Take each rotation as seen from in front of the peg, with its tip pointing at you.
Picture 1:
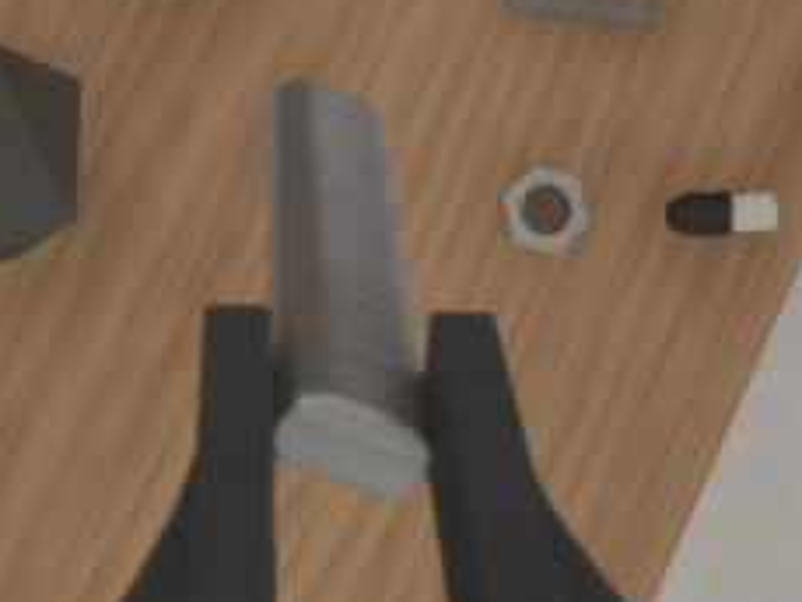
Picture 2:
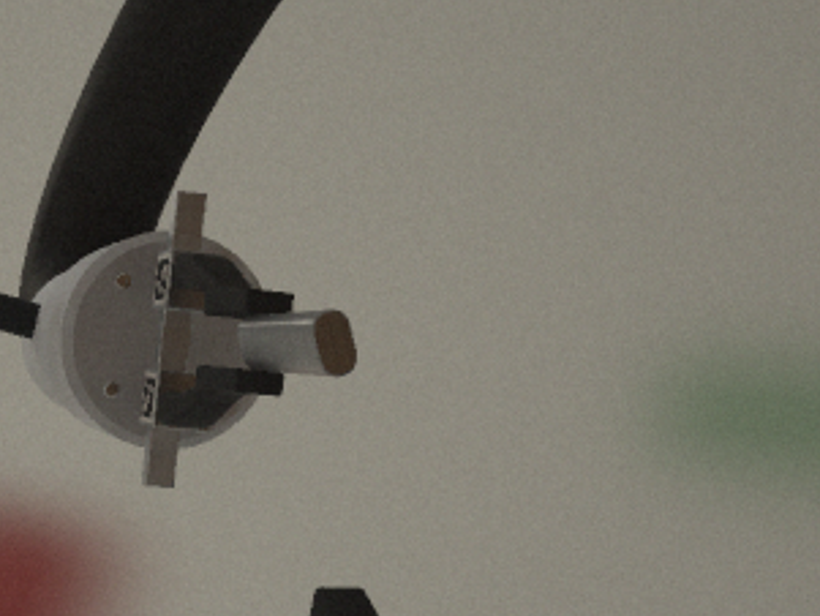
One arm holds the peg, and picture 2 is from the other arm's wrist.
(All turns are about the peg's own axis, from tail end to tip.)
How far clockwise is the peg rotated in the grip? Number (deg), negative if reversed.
-21
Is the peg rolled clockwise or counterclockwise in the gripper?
Counterclockwise
